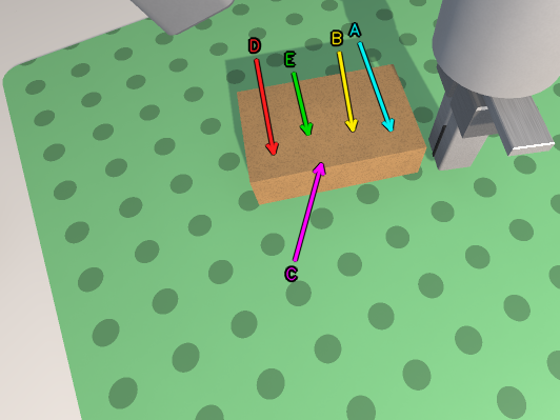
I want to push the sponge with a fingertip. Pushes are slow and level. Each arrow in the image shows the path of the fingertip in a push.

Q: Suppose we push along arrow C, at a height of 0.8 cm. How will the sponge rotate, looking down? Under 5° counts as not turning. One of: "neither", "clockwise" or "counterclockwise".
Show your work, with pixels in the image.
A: The push goes from (295, 260) to (321, 164).
In the image, it goes mostly up.
The center of mass is at (328, 132). Projected to the push's height, it's at (328, 137).
The push's line passes through the center of mass.
Pushing up, through the center of mass, slides it with almost no turn.
Answer: neither
